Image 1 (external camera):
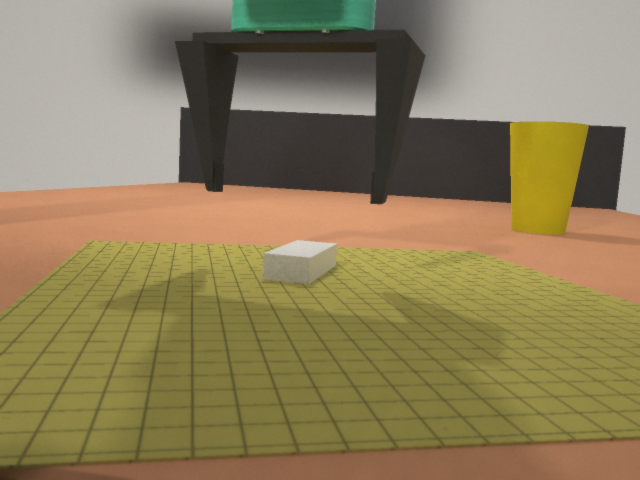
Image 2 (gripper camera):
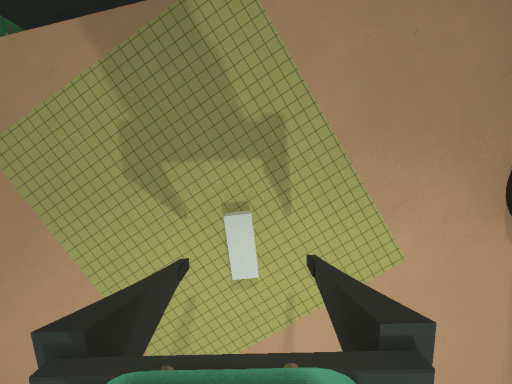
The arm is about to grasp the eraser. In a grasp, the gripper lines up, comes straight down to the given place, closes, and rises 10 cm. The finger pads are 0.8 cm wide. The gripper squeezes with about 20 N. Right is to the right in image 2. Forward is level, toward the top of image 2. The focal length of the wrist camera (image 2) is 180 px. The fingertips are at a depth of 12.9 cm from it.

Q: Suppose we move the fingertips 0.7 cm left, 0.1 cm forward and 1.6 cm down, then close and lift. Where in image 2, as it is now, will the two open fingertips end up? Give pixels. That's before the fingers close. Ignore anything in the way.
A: (188, 251) and (292, 248)

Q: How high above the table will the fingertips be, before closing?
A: 2.2 cm

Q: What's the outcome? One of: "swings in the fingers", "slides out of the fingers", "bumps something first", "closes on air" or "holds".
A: closes on air

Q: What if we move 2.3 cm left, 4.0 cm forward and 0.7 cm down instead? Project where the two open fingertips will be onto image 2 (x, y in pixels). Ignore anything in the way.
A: (159, 206) and (274, 202)
